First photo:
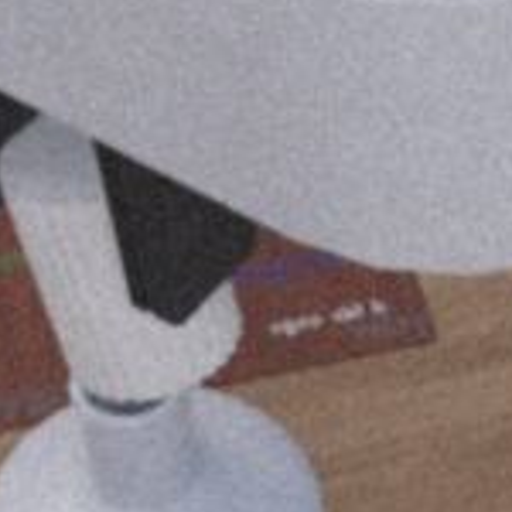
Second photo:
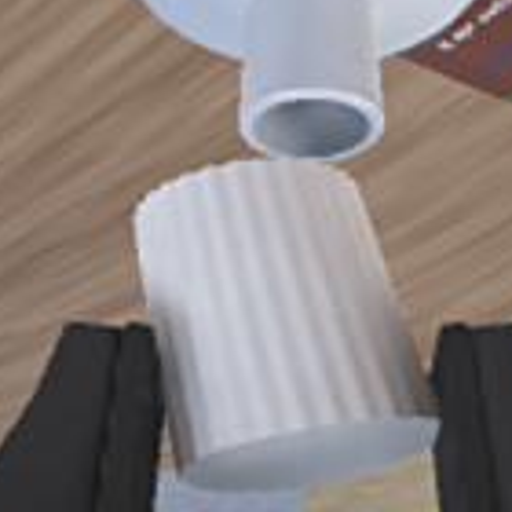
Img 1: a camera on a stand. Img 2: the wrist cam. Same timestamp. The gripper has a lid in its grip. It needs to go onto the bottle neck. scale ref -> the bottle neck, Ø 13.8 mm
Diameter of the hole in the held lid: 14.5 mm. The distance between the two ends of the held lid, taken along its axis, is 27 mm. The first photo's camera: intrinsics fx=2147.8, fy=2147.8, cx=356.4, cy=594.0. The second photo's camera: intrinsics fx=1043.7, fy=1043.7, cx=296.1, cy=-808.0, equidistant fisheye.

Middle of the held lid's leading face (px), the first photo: (154, 341)
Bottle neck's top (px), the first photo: (128, 380)
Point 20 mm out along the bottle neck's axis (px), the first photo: (107, 260)
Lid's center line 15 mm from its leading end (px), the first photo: (119, 235)
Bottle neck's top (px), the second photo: (311, 129)
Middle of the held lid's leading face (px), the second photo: (247, 212)
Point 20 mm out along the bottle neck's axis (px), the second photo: (314, 295)
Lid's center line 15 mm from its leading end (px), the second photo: (281, 344)
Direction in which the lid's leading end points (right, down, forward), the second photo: [-0.21, -0.07, 0.97]
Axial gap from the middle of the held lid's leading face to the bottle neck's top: 0.011 m
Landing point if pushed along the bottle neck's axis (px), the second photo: (251, 127)
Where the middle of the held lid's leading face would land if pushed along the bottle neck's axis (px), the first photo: (164, 402)

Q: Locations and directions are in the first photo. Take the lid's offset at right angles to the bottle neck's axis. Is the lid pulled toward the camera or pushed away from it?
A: pulled

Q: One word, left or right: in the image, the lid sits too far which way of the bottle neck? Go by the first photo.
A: right

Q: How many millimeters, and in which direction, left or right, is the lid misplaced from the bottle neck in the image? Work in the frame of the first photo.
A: 4 mm, right

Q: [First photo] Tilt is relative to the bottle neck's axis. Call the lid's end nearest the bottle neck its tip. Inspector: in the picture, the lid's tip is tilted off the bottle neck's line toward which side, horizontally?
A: Right

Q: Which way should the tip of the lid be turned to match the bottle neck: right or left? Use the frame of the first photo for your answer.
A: Left

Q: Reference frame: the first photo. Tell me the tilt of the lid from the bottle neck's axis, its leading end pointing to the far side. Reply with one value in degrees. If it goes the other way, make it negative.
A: -9

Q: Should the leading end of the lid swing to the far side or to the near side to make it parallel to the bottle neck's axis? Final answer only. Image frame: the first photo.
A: Far side

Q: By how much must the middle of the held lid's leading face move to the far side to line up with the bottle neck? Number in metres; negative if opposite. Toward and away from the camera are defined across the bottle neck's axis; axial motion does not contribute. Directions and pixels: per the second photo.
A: 0.000

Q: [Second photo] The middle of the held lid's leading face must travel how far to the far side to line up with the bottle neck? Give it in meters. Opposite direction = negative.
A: 0.000

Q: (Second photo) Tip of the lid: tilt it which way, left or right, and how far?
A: 12° to the right
